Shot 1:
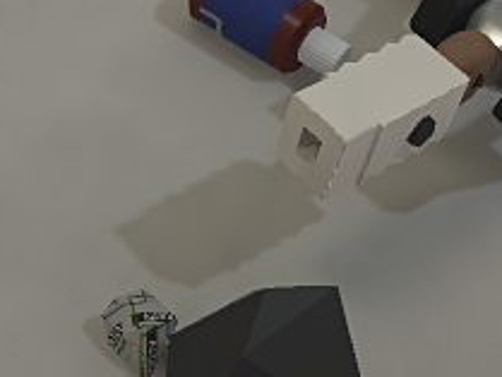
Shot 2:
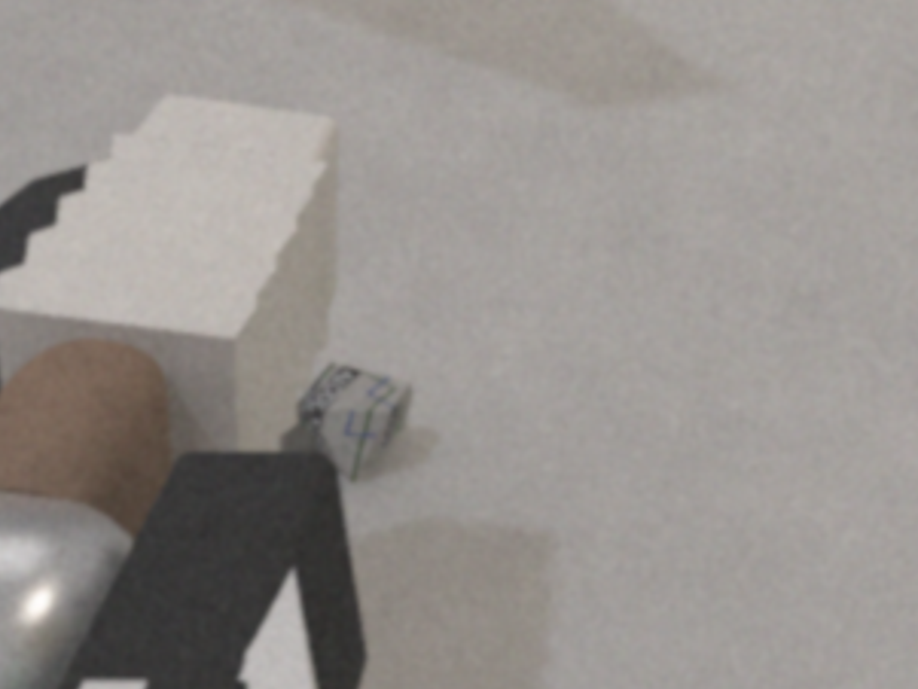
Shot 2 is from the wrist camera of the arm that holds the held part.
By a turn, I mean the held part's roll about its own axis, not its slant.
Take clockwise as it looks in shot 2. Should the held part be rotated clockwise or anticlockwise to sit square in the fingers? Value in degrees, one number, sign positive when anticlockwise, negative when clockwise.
8
